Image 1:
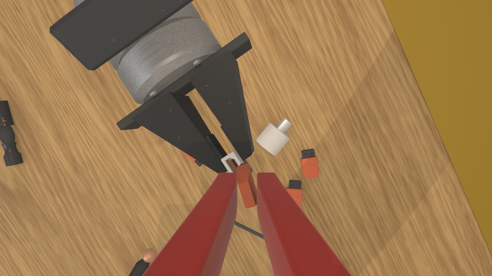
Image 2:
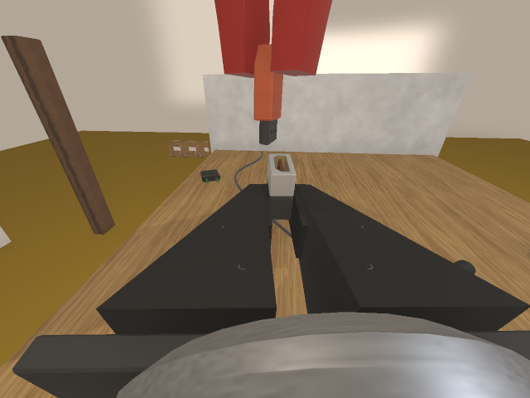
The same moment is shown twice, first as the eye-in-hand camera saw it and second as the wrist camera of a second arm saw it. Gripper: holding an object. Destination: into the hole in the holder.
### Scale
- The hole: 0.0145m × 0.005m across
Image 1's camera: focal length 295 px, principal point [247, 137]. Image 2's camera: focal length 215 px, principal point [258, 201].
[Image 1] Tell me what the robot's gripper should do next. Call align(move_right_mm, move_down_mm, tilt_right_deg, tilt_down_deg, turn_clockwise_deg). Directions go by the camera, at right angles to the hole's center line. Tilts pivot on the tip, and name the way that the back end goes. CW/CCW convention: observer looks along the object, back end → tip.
align(-8.1, -2.0, -6, -9, -18)
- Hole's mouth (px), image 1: [235, 168]
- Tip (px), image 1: [246, 173]
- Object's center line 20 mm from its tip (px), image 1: [246, 185]
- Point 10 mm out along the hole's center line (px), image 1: [232, 170]
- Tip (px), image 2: [267, 141]
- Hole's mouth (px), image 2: [281, 163]
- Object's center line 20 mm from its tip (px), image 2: [269, 88]
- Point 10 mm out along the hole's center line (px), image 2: [283, 139]
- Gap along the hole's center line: 6.7 mm
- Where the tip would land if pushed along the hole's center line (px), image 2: [266, 156]
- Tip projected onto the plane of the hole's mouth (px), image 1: [248, 171]
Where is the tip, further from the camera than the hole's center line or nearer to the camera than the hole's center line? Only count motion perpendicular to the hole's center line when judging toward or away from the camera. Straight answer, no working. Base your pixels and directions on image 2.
Further
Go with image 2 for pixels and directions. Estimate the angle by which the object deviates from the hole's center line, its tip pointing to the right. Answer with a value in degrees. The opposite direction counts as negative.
1
